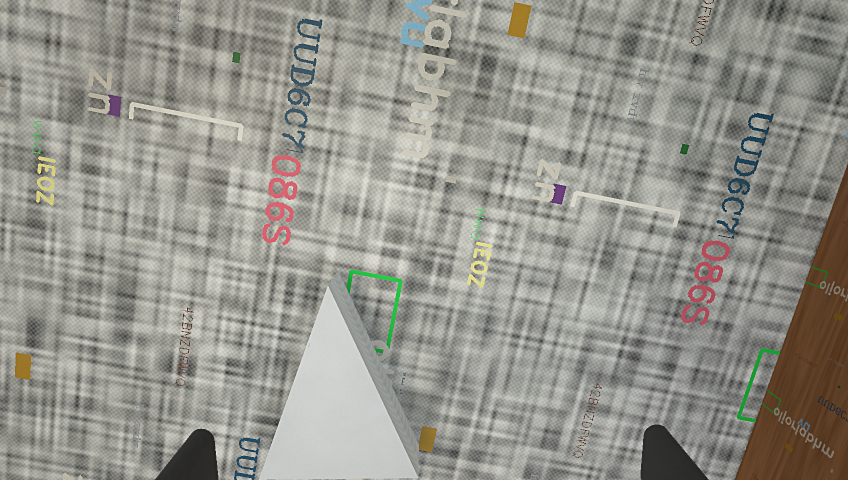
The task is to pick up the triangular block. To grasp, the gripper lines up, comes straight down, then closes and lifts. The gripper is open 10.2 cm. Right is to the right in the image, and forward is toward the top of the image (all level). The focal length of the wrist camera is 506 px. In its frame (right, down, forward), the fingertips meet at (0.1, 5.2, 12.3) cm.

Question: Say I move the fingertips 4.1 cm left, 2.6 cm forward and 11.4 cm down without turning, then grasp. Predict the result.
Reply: The fingers miss it, and close on air.

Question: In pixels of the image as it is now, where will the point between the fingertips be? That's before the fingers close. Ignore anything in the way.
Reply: (336, 248)

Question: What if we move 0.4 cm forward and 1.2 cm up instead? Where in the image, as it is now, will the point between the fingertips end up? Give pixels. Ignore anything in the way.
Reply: (429, 469)

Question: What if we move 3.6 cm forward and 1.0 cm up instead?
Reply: (429, 330)

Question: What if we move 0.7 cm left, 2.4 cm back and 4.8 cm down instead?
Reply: (408, 429)
